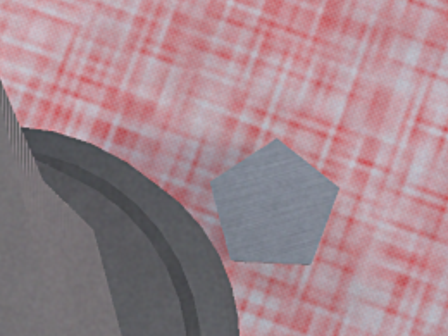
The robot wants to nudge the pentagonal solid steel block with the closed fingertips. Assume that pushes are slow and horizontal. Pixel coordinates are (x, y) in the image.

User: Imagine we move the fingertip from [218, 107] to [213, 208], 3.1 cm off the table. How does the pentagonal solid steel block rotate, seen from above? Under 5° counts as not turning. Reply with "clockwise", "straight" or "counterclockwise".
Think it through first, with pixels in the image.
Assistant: In the image, it goes mostly down.
The center of mass is at [274, 209].
The push's line passes left of the center of mass.
Pushing down, left of the center of mass, turns it counterclockwise.
Answer: counterclockwise
